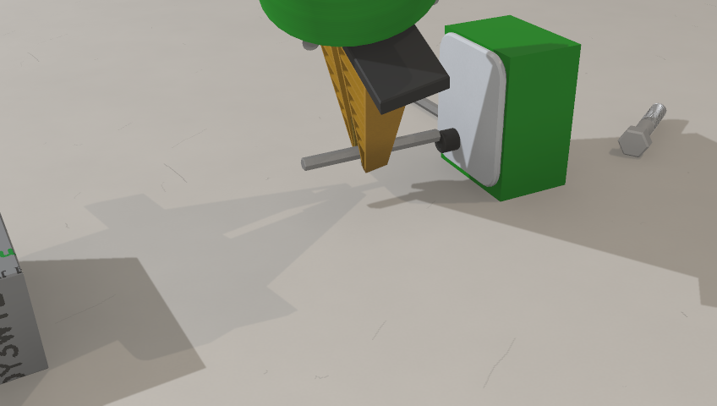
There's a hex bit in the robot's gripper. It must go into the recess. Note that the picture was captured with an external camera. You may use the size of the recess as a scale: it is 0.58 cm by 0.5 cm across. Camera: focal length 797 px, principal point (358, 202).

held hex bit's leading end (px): (438, 134)
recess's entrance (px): (439, 142)
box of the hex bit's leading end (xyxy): [434, 128, 441, 140]
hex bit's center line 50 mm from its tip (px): (331, 158)
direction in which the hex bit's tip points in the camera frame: [0.91, -0.22, 0.36]
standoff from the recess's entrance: 1 mm
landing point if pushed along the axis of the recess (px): (440, 134)
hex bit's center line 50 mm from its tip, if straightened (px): (331, 158)
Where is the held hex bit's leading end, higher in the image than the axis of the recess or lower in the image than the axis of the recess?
higher
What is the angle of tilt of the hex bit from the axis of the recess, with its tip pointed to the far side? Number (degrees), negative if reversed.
0
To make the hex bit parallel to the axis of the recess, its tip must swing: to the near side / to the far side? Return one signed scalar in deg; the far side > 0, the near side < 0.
0
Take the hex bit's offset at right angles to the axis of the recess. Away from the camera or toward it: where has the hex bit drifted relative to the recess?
Toward it
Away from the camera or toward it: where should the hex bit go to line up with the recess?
Away from it
